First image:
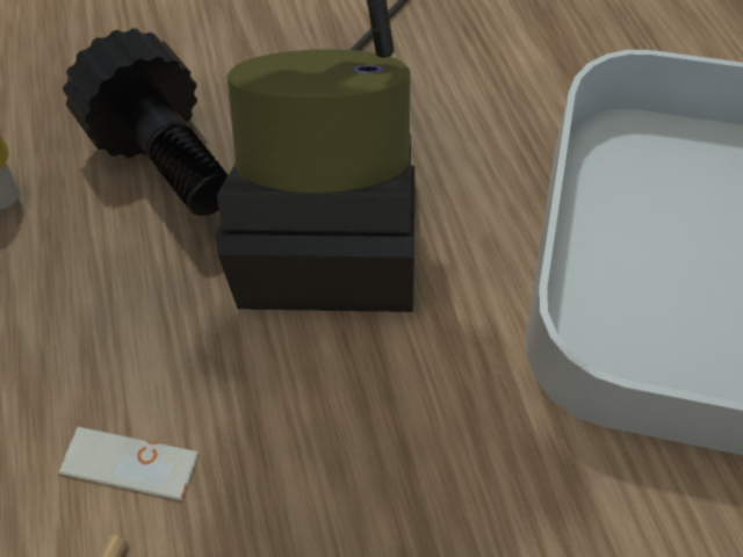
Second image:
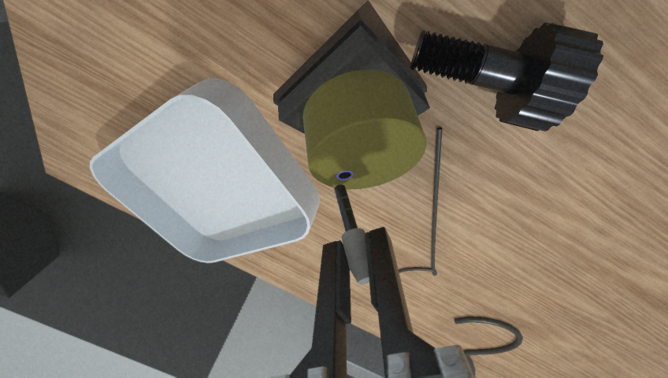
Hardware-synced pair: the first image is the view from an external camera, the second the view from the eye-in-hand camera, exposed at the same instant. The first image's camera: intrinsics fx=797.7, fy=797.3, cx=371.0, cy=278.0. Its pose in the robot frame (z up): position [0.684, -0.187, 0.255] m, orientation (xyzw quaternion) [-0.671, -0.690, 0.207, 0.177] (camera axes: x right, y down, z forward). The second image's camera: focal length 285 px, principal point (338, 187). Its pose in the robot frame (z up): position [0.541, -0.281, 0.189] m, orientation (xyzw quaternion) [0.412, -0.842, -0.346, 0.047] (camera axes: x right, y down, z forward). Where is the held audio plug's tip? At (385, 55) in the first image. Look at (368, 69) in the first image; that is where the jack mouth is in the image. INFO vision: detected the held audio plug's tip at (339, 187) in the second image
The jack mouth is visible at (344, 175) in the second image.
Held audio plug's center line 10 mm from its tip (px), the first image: (380, 25)
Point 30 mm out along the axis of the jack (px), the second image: (354, 226)
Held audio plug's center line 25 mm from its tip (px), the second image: (350, 225)
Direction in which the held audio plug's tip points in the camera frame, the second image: [-0.22, -0.77, 0.59]
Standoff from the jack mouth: 0.4 cm
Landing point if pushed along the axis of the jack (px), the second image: (338, 180)
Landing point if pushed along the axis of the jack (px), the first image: (385, 68)
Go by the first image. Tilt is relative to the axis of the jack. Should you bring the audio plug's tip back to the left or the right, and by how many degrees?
The left, 9°
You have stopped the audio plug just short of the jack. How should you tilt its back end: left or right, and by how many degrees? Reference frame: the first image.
Right, 9°
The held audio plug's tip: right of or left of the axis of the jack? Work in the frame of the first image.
Right
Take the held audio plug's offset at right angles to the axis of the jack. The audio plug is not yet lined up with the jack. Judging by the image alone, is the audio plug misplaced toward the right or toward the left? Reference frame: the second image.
Toward the left
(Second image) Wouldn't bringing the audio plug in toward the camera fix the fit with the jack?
Yes
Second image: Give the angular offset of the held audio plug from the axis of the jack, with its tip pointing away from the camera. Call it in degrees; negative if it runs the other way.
8
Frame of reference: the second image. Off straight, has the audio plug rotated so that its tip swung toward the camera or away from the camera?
Away from the camera
